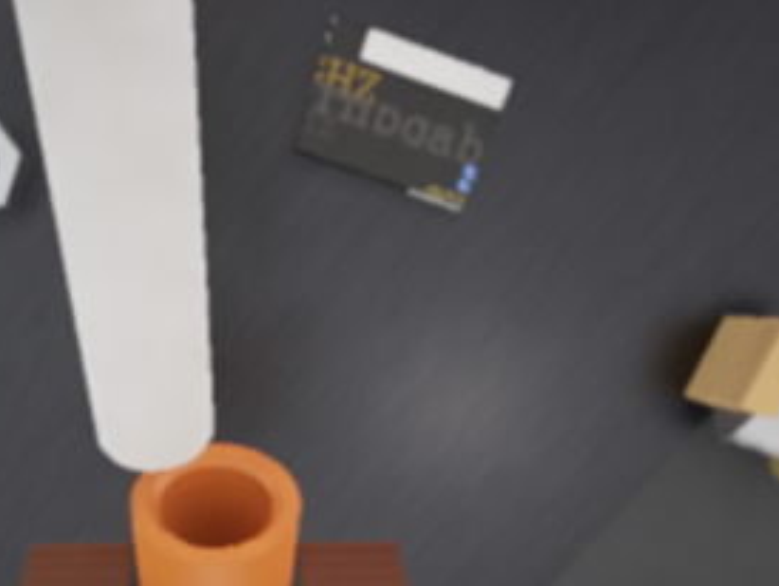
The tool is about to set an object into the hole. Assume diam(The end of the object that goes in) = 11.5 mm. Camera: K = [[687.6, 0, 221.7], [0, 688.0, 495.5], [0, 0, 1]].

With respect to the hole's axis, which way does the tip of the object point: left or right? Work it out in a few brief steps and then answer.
Tip at [156, 437]
30 mm back along its center line: [117, 113]
If it were straight, that would be at [131, 116]
The difference has a component of 14.8 px left
At about 13.87 px/mm, that's 14.8 / 13.87 = 1.1 mm
Its back end leans asin(1.1 / 30) = 2° that way, so its tip points right
Final answer: Right

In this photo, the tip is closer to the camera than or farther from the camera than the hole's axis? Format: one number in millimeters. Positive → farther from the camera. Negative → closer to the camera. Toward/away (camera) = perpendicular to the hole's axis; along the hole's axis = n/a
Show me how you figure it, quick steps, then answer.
Tip at [156, 437], hole at [215, 499]
Gap along the axis ≈ 6.6 mm
Pushed straight in, it lands at [160, 484]
Its miss has a component of 17.1 px farther from the camera
Scale that way ≈ 6.46 px/mm
Offset = 17.1 / 6.46 = 2.6 mm
Final answer: 2.6

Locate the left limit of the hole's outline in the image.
[157, 501]

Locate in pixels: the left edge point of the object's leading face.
[106, 440]

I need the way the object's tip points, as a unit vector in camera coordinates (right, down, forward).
[0.03, 0.73, 0.68]

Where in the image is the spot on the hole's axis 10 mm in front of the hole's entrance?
[215, 426]

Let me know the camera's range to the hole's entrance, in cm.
7.4 cm
